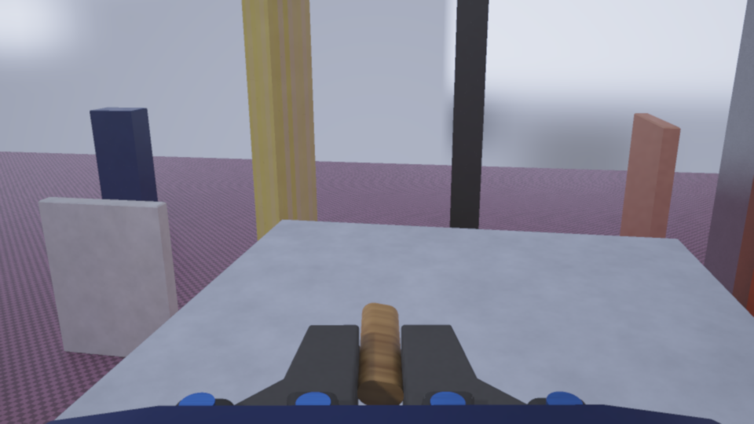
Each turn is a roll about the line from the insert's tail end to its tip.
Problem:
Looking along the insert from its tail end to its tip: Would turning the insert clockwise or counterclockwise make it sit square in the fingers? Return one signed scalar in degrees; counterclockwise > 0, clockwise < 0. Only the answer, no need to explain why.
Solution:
+11
